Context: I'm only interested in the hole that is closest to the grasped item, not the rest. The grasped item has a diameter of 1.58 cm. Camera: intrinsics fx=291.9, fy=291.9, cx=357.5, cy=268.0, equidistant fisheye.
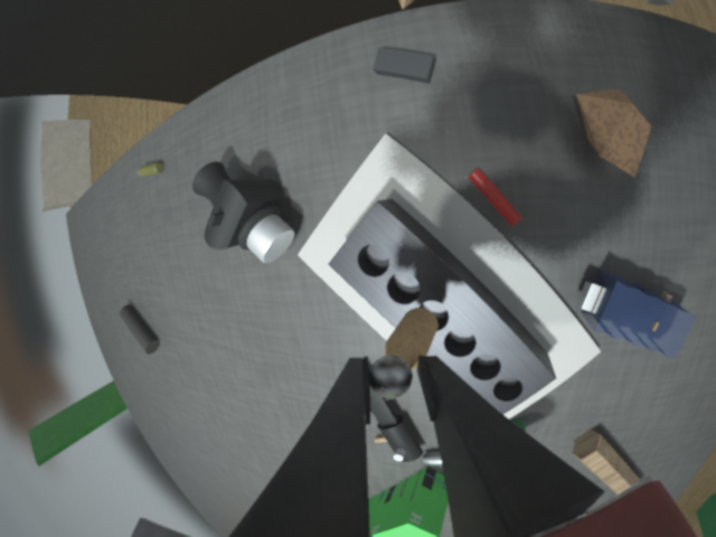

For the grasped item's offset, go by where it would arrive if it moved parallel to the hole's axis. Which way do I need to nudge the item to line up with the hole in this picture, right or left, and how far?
Right, 4.0 mm

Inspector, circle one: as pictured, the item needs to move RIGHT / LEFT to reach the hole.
Right

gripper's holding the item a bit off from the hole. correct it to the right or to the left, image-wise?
to the right

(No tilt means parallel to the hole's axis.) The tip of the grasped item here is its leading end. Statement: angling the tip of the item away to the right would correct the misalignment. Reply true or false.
false

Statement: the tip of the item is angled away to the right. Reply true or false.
true

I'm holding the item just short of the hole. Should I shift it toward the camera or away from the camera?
I should shift it away from the camera.

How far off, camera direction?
3.6 mm too close to the camera.

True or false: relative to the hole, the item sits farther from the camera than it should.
False
